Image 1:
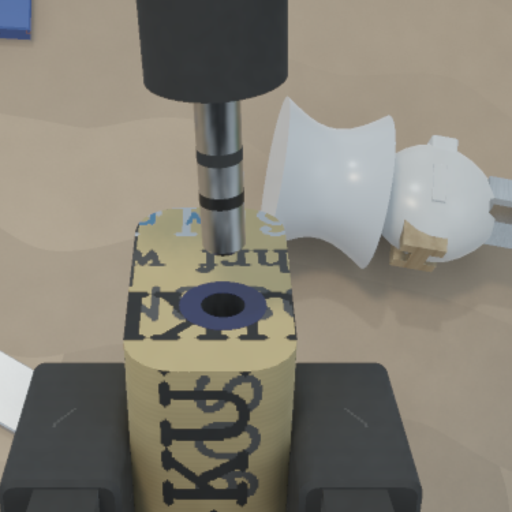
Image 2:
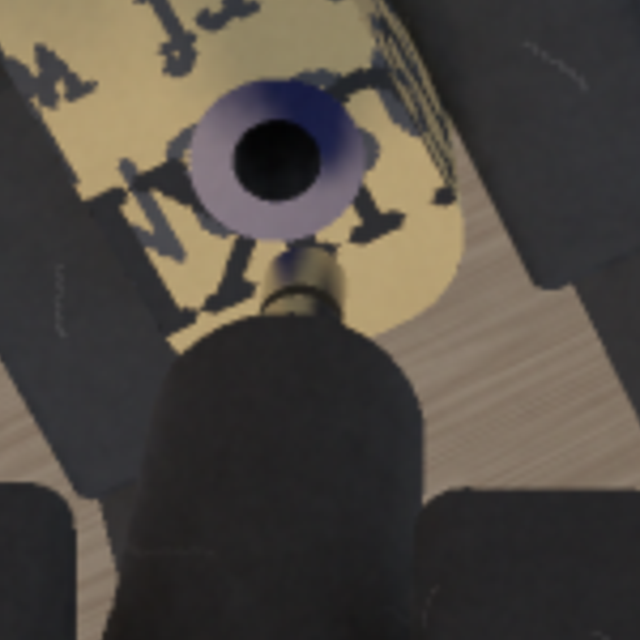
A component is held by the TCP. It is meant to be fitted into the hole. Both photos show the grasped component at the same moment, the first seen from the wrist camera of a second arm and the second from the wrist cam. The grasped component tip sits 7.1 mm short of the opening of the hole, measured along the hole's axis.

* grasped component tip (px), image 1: [224, 248]
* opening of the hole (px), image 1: [223, 305]
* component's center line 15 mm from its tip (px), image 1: [214, 62]
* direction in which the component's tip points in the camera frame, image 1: [0.05, 0.79, 0.61]
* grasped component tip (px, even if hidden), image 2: [306, 279]
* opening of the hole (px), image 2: [276, 160]
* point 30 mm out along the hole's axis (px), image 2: [278, 500]
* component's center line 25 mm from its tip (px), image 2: [269, 584]
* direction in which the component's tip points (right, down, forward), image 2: [0.05, -0.50, 0.87]
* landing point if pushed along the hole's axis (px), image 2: [304, 209]
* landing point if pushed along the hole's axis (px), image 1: [223, 322]
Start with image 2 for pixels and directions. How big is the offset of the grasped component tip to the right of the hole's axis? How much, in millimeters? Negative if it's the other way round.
1.2
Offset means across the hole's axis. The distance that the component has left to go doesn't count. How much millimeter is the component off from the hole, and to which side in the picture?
1.2 mm to the right
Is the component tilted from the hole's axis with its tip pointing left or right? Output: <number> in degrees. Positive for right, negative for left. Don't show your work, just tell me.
3
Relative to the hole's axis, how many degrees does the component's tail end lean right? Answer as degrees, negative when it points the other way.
-3
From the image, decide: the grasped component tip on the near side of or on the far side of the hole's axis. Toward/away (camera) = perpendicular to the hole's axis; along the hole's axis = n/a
far side
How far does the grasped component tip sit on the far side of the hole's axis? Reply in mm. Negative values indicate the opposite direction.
2.3
